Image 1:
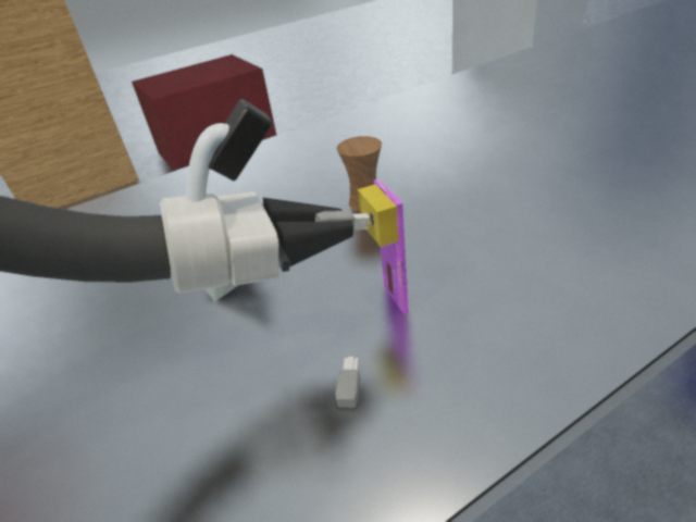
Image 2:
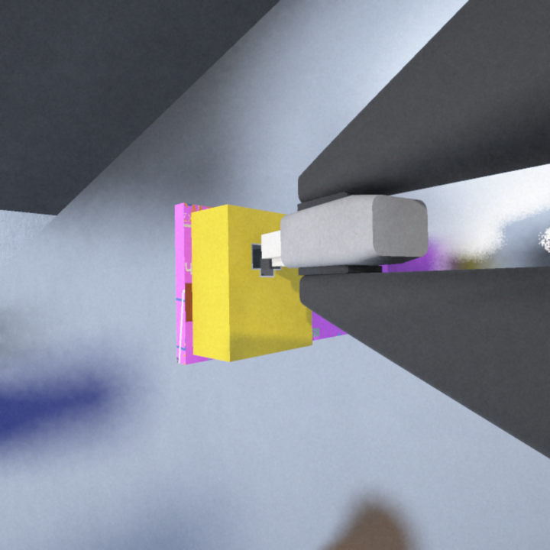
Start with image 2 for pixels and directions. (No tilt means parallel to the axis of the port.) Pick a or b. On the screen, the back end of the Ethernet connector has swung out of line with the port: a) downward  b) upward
b

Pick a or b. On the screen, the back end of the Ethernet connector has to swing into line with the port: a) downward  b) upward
a

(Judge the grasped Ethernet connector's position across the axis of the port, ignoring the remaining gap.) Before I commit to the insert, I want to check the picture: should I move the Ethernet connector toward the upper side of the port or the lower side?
Move it toward the lower side in the picture.

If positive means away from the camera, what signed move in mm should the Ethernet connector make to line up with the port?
+0.8 mm

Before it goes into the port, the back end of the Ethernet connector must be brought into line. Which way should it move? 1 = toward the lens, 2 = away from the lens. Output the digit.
2

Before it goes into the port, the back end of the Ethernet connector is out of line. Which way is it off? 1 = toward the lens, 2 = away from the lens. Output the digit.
1

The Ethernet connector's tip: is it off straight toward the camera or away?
Away, by 16°.
